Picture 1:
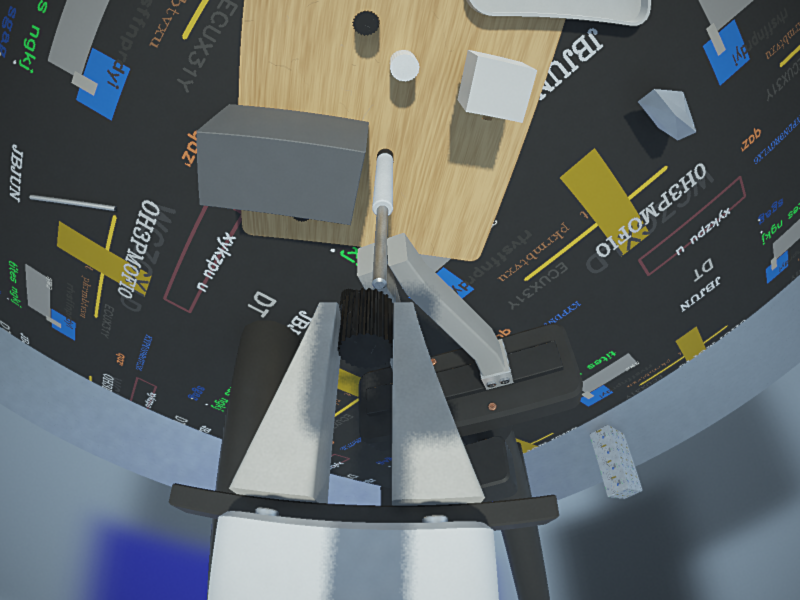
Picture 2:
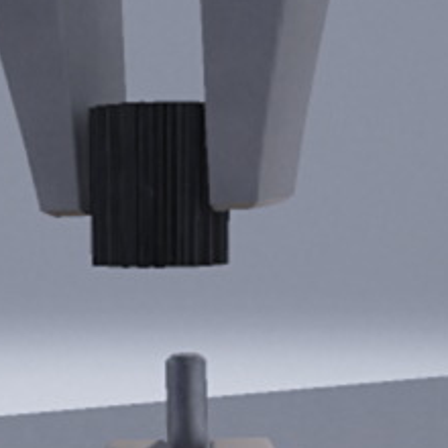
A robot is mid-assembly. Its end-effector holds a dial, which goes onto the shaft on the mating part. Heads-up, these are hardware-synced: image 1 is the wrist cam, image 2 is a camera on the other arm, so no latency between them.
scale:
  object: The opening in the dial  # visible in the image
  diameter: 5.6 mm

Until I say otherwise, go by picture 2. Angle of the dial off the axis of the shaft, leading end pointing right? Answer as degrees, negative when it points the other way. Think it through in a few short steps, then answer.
Leading end at (160, 264)
10 mm back along its center line: (159, 181)
If it were straight, that would be at (157, 182)
The difference has a component of 2.0 px right
At about 8.17 px/mm, that's 2.0 / 8.17 = 0.2 mm
Its back end leans asin(0.2 / 10) = 1° that way, so its leading end points left
Final answer: -1

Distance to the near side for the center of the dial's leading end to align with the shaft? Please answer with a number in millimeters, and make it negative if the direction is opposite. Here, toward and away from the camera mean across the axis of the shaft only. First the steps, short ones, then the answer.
Picture 2: leading end at (160, 264), shaft at (185, 354)
Picture 1: leading end at (367, 306), shaft at (379, 285)
Let g be the gap along the axis, d the offset away from picture 2's camera, and s the offset to the right in picture 2
s ≈ -2.9 mm
In picture 2 it looks 11.3 mm out along the axis: 0.99 g + 0.15 d = 11.3
In picture 1 it looks 7.2 mm out along the axis: 0.68 g - 0.65 d - 0.33 s = 7.2
Solving: g = 11.1 mm, d = 2.0 mm
Final answer: 2.0

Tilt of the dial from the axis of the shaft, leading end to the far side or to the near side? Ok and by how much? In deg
1 deg to the near side
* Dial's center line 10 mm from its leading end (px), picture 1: (367, 329)
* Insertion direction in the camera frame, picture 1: [-0.02, -0.71, 0.70]
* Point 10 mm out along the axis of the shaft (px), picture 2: (183, 273)
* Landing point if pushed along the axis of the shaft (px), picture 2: (162, 352)
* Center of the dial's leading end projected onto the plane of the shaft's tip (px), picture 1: (369, 283)
